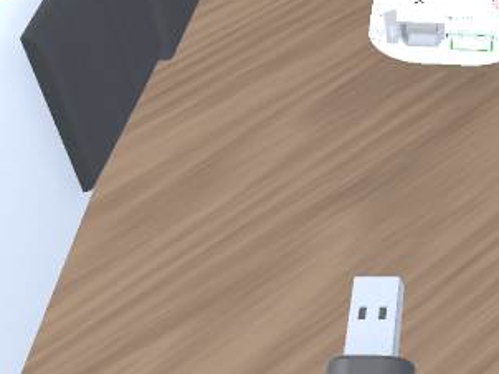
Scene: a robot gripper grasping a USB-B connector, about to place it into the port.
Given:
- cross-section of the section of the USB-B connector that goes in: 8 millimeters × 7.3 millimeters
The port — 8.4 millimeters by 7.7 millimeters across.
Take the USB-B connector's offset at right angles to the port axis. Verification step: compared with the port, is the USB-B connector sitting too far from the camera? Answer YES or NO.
YES
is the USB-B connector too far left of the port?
yes
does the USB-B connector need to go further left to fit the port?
no
